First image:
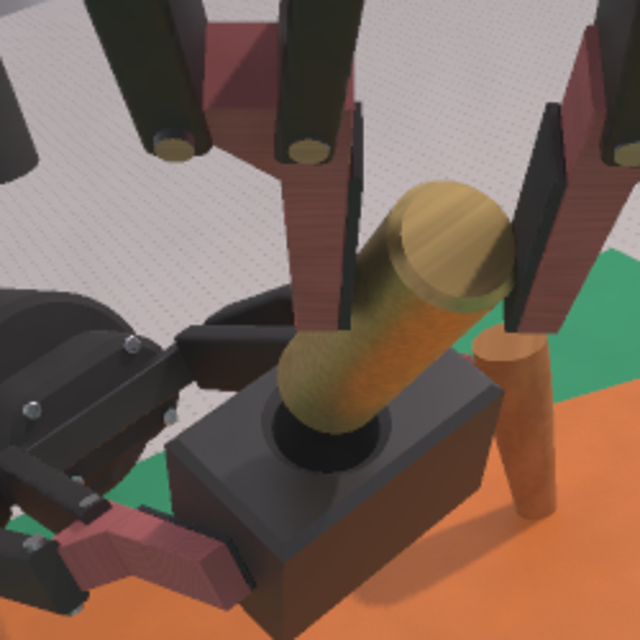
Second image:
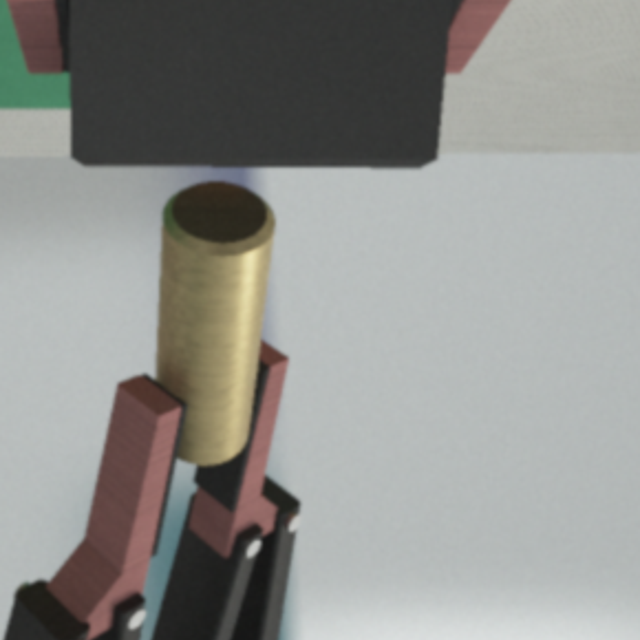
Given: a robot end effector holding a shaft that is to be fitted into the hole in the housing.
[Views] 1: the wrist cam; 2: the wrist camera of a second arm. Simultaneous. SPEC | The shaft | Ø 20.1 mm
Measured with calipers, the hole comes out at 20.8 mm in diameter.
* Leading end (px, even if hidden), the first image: [328, 383]
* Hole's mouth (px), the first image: [326, 421]
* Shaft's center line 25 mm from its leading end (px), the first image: [373, 334]
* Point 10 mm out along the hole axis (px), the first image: [328, 390]
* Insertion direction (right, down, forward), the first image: [-0.01, 0.56, 0.83]
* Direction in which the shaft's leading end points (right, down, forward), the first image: [-0.26, 0.28, 0.92]
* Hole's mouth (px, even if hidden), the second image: [222, 143]
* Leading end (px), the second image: [219, 211]
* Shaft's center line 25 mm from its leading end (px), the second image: [210, 310]
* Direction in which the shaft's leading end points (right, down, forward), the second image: [0.02, -0.78, -0.63]
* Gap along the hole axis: 12.4 mm
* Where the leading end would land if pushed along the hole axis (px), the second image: [221, 143]
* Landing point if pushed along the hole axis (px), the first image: [325, 422]
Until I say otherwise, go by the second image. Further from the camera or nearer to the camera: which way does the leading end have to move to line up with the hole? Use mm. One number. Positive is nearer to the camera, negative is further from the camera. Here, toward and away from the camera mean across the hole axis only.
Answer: 0.0
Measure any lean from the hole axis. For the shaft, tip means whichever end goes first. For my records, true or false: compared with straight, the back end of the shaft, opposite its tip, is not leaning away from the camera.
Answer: False
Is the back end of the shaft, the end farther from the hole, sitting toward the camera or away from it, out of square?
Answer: Away from it
